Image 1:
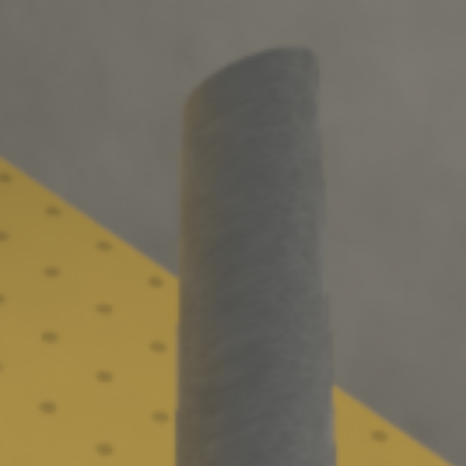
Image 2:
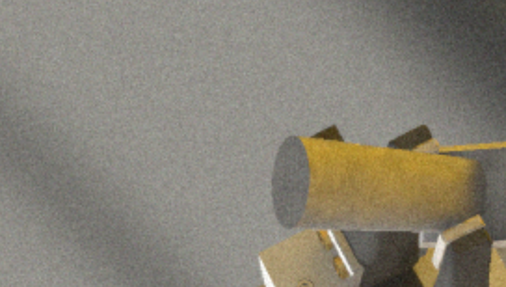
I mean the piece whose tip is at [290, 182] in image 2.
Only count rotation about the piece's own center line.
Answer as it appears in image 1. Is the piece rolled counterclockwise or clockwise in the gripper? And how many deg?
Counterclockwise, 32°
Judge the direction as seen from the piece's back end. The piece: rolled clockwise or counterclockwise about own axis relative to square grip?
Counterclockwise
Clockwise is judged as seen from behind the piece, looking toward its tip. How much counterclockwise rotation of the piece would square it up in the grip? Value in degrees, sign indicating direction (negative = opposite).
-32
